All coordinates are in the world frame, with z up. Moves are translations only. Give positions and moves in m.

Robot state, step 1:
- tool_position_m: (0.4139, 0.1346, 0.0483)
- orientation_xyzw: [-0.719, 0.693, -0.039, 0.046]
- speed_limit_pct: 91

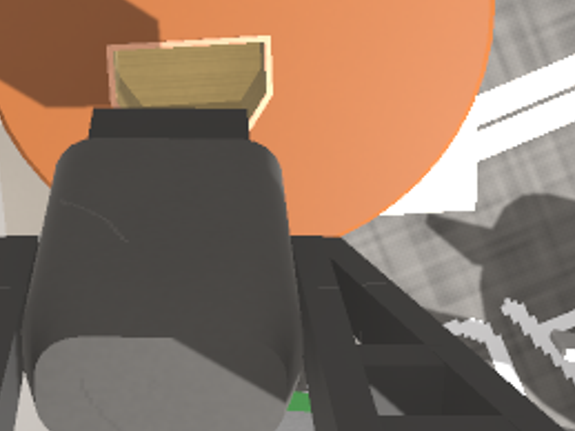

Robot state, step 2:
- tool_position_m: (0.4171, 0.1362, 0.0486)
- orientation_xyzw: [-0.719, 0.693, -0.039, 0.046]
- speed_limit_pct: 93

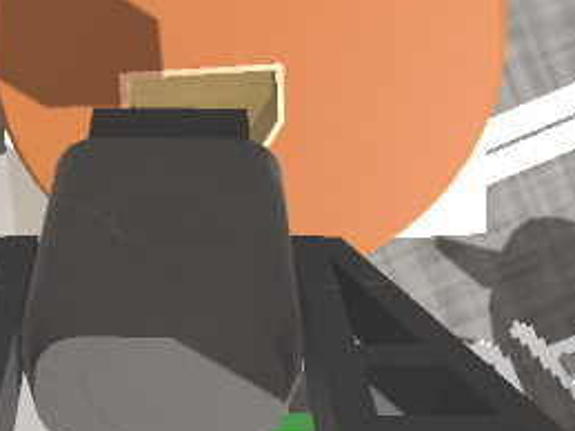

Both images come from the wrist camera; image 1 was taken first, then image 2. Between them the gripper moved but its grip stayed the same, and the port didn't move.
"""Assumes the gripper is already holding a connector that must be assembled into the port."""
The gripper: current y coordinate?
0.1362
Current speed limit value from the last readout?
93%
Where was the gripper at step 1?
(0.4139, 0.1346, 0.0483)
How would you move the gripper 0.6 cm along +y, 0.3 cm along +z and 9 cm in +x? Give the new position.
(0.5071, 0.1422, 0.0516)
